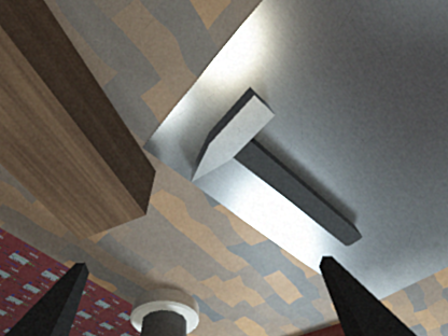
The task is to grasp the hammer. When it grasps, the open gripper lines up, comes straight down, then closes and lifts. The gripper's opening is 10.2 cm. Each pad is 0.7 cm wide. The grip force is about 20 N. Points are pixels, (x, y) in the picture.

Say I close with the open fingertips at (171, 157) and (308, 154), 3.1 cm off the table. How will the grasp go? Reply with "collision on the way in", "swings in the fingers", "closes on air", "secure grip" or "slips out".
closes on air
